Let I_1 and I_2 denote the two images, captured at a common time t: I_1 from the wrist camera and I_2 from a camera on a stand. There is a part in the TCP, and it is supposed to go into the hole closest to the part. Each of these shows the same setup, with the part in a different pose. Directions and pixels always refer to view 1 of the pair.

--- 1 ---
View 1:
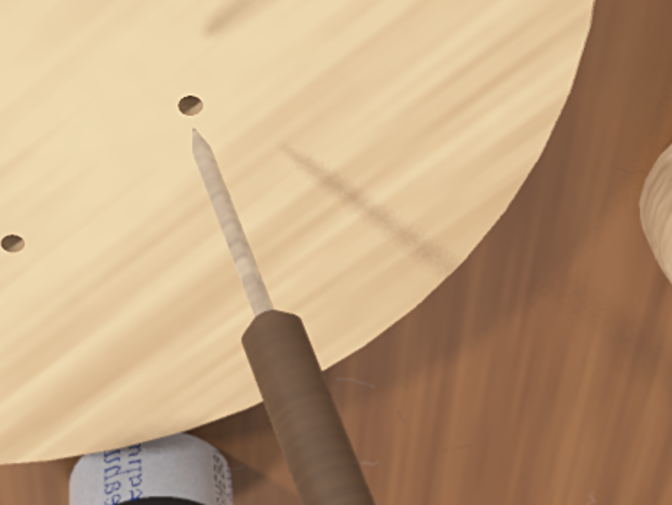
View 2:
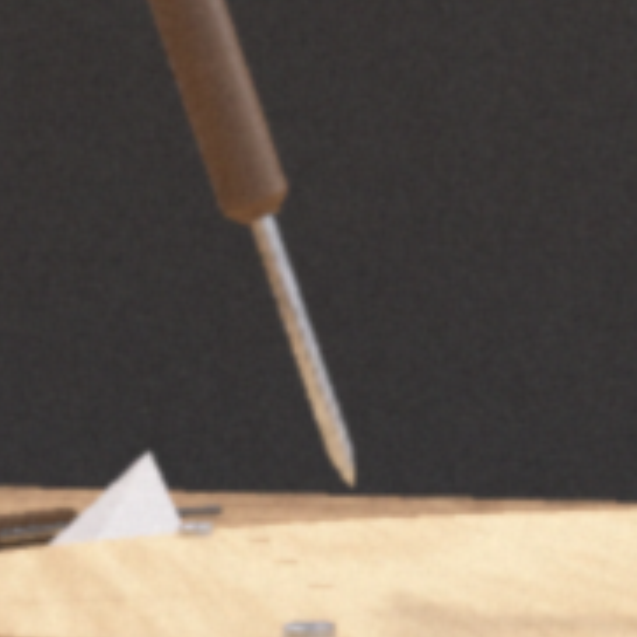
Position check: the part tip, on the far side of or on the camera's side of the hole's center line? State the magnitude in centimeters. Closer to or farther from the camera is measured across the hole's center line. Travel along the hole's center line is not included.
camera's side, 0.41 cm
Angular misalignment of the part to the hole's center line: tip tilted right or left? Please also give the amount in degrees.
left, 13 degrees
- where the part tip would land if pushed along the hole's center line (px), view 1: (189, 78)

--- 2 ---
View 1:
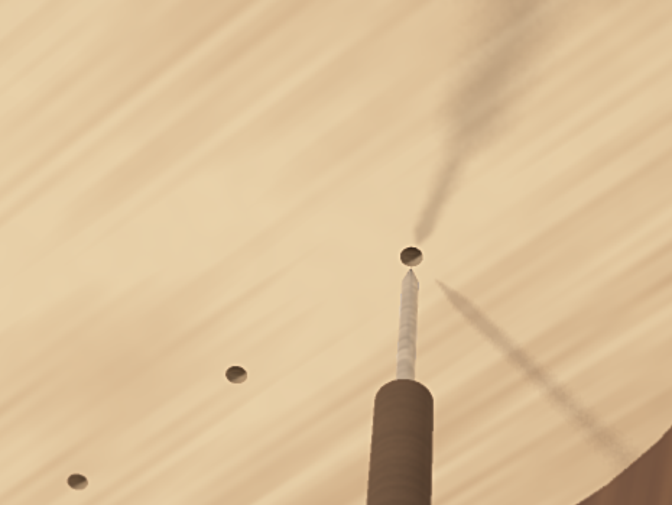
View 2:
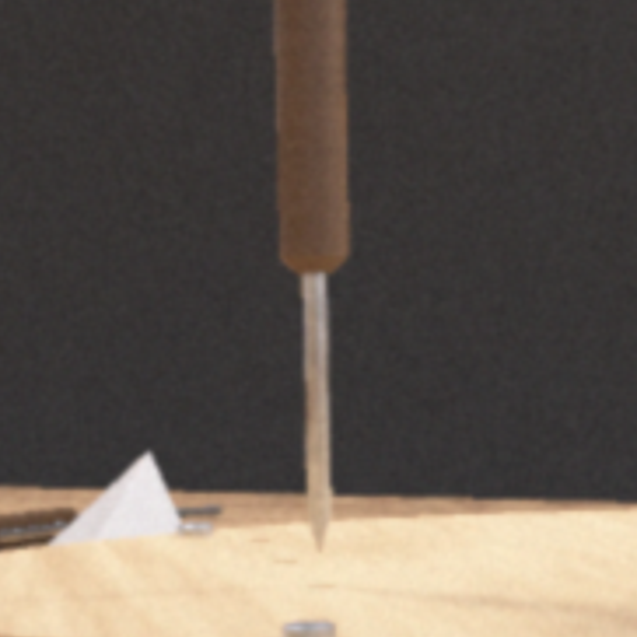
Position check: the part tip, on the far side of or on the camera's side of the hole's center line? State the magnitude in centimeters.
0.00 cm
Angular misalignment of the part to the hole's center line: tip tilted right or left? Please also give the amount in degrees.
0 degrees
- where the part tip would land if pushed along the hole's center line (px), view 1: (411, 256)

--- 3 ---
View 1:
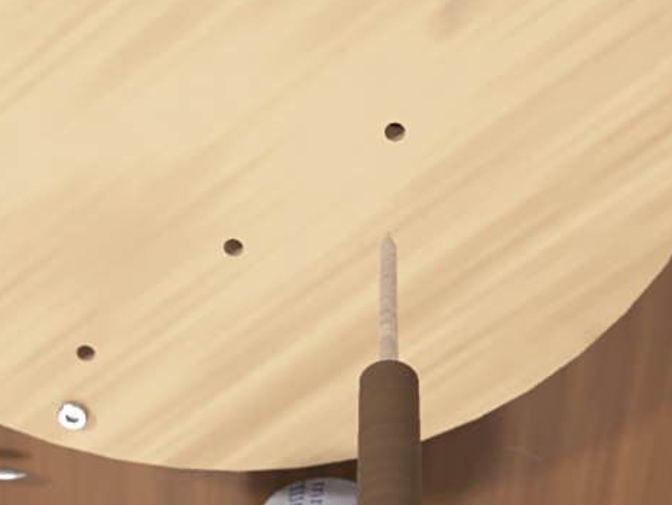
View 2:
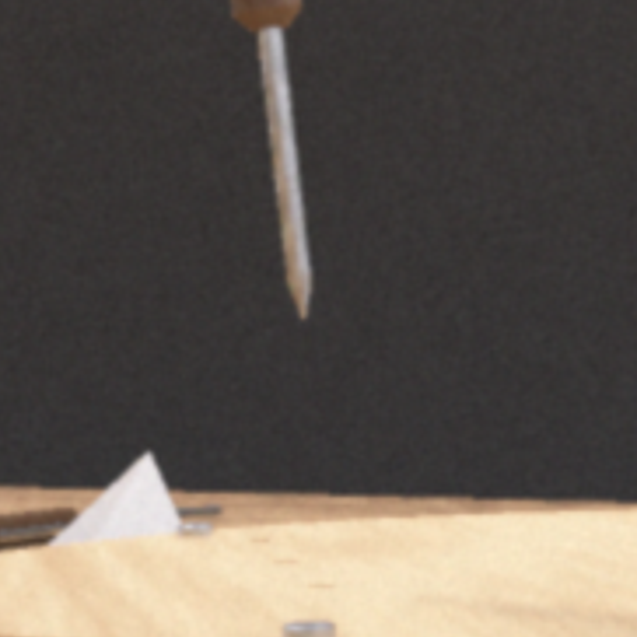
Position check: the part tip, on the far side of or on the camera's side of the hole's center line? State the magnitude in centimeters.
far side, 0.14 cm
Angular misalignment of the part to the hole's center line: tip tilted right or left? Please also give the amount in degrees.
left, 3 degrees
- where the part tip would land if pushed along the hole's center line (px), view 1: (395, 140)

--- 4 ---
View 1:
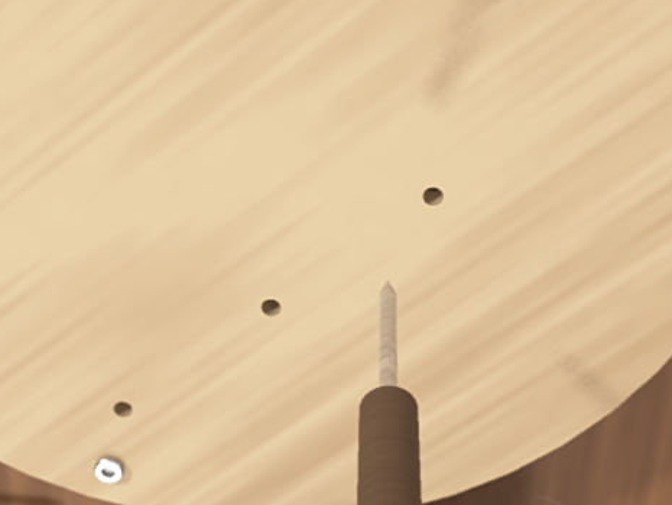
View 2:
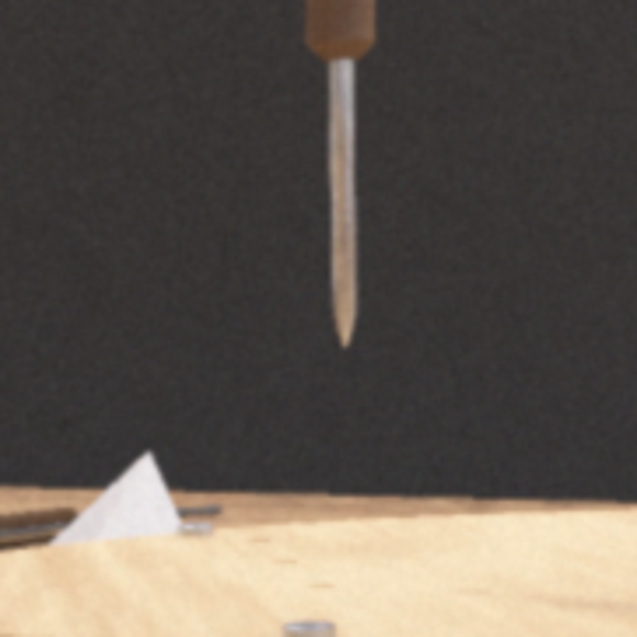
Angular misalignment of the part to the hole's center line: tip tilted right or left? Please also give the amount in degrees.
left, 2 degrees
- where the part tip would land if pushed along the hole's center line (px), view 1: (394, 195)
